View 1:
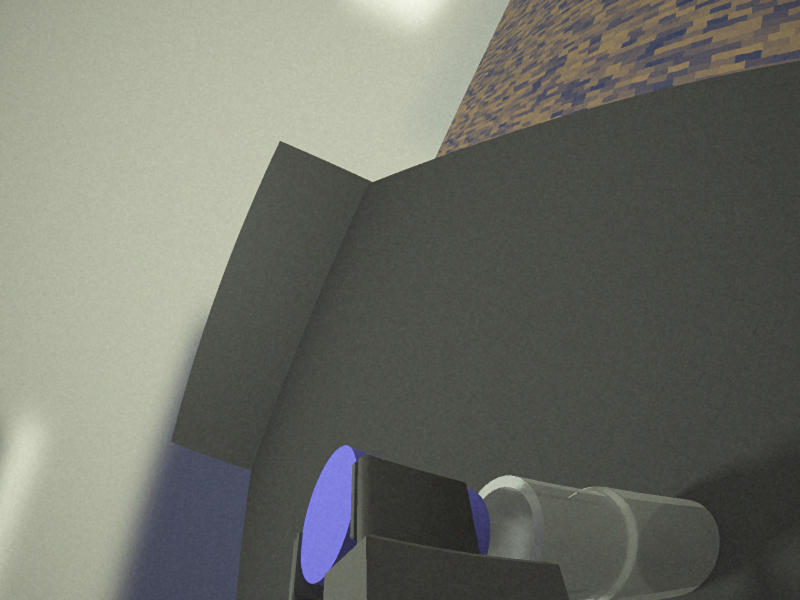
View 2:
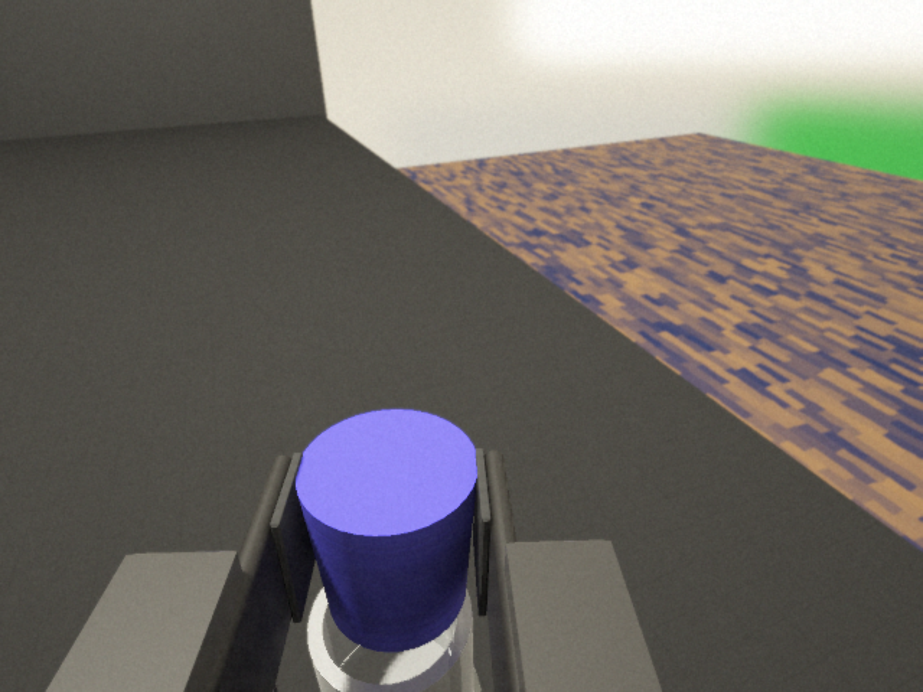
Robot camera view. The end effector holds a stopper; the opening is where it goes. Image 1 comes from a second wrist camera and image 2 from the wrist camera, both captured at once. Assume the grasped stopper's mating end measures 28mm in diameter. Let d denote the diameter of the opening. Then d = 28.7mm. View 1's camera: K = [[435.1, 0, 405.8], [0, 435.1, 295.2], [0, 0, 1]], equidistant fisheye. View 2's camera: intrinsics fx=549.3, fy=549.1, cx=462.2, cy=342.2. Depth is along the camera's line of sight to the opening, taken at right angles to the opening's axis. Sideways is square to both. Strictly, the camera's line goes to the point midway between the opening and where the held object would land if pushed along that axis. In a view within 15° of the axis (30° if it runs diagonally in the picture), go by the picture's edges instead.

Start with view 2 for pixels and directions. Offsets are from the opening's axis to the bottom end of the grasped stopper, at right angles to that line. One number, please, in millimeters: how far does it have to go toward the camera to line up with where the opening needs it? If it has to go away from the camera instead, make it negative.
-5 mm
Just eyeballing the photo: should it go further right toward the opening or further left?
It should go further left.
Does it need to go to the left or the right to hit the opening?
left
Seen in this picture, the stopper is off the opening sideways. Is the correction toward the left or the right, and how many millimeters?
Toward the left, 2 mm
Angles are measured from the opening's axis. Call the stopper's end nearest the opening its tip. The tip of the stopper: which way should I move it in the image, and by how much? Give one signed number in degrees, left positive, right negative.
-2°
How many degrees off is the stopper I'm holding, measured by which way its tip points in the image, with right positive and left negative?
-2°
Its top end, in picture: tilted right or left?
right
